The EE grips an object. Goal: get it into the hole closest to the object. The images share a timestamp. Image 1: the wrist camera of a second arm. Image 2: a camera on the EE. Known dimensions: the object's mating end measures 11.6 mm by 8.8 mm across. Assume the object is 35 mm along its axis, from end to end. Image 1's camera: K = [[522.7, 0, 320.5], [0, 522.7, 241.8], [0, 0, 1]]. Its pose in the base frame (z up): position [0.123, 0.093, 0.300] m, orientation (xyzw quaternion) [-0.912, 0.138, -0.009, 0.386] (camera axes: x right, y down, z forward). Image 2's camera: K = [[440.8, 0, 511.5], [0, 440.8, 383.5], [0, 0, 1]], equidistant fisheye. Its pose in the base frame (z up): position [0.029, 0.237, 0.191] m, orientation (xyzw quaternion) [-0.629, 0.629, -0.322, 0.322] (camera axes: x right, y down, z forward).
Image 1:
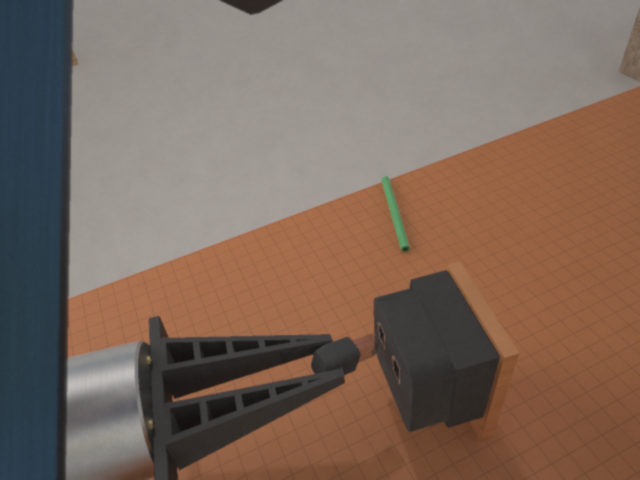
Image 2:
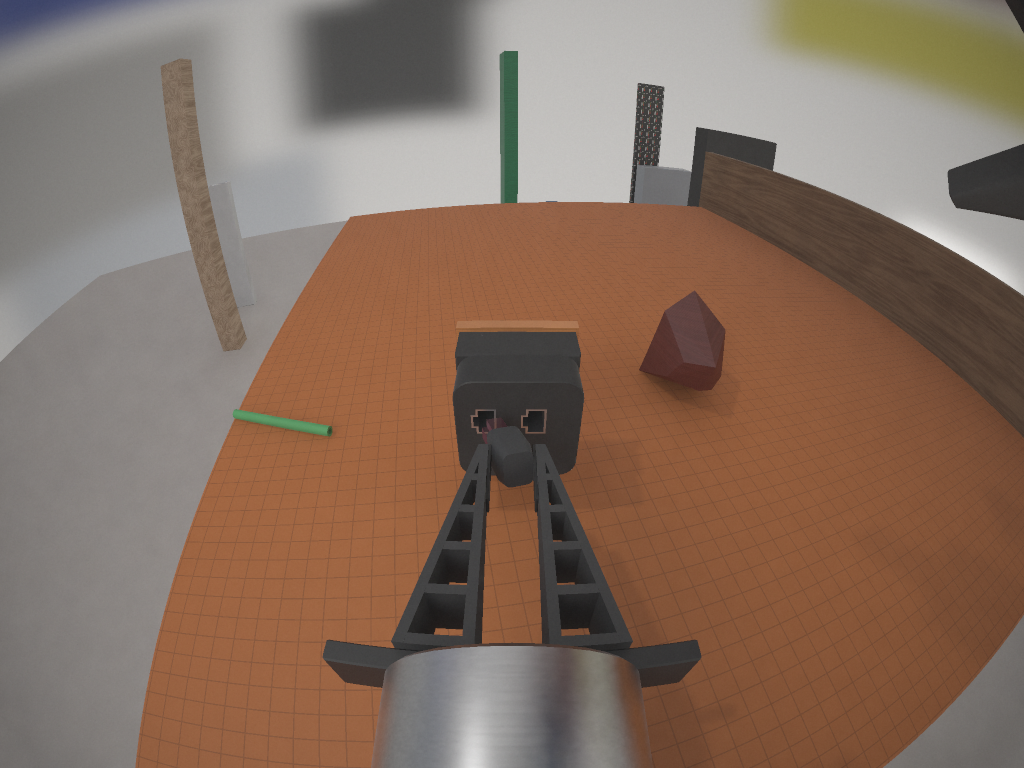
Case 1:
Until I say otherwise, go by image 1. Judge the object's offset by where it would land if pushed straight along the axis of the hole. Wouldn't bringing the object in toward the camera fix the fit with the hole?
No
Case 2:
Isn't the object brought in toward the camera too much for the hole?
Yes
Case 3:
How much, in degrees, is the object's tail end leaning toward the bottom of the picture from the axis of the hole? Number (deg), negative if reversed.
5
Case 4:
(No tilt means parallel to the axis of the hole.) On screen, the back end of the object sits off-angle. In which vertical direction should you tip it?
Up
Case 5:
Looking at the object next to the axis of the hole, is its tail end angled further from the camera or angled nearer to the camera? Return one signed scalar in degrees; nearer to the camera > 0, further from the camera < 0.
23
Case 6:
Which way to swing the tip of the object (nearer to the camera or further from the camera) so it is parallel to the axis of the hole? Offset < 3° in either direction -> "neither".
nearer
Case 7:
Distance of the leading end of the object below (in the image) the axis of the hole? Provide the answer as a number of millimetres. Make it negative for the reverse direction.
3.3
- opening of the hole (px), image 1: (382,335)
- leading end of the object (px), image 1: (374,344)
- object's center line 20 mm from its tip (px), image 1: (343,356)
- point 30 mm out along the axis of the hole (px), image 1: (328,350)
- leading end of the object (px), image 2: (494,430)
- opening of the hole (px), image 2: (486,421)
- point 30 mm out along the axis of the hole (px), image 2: (482,471)
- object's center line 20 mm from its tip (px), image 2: (507,451)
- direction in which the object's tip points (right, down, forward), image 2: [-0.28, -0.31, 0.91]
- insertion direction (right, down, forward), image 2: [0.00, -0.58, 0.81]
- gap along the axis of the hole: 5.8 mm
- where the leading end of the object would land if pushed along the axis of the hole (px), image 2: (494,421)
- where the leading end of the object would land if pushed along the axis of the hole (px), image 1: (384,341)
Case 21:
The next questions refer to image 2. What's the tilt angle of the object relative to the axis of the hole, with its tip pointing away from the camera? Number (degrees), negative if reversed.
18
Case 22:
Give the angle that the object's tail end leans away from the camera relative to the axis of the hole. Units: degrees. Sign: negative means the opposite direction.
-18
